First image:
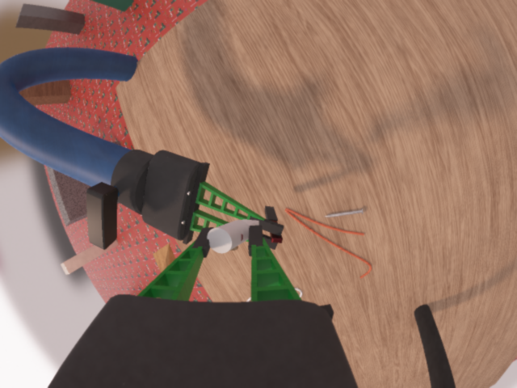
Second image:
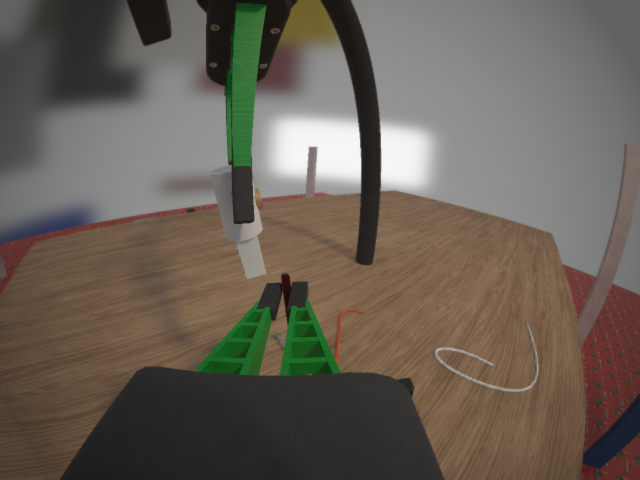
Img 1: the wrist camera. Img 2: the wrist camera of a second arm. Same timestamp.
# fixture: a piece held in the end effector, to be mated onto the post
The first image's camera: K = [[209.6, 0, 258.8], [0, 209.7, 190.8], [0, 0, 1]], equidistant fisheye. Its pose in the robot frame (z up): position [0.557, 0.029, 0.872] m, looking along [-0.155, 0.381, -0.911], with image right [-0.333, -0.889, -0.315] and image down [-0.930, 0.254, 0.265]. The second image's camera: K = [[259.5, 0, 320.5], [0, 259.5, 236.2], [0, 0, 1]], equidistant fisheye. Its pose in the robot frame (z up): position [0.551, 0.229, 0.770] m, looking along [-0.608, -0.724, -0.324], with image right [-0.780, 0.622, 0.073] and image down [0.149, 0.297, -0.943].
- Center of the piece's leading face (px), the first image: (250, 225)
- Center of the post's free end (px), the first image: (277, 241)
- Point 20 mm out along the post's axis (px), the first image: (279, 250)
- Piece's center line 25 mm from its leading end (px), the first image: (238, 231)
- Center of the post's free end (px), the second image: (284, 273)
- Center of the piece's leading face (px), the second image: (253, 269)
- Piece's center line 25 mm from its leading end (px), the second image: (242, 225)
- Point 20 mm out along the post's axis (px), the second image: (281, 242)
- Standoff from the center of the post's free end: 8.4 mm
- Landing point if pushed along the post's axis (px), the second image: (255, 284)
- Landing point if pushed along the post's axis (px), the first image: (250, 222)

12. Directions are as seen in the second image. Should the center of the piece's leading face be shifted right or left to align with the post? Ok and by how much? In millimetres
Right, 17.5 mm

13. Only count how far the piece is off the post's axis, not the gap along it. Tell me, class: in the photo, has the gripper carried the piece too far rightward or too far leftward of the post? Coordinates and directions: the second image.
It has carried it too far leftward.

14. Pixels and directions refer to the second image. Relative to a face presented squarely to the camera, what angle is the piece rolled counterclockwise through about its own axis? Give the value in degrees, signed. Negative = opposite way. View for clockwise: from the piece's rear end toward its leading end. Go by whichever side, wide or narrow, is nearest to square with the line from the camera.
2

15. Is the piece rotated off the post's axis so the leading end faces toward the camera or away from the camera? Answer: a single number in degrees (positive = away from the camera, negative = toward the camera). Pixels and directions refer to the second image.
25

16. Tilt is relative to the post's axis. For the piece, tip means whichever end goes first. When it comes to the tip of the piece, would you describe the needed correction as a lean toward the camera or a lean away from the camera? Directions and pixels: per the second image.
Toward

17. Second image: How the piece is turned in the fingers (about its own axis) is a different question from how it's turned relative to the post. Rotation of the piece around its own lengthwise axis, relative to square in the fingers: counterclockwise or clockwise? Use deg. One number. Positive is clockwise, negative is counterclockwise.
4

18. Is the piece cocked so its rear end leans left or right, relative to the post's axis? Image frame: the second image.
Left

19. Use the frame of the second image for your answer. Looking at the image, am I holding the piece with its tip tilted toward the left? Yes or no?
No

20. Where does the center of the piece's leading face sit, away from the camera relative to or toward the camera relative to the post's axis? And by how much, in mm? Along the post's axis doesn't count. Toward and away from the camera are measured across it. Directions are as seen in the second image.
Toward, 28.0 mm

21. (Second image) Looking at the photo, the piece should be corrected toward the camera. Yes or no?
No

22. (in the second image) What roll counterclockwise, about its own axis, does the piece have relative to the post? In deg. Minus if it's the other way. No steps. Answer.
9

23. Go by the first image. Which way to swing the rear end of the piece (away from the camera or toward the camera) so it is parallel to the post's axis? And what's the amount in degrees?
Away, 12 degrees
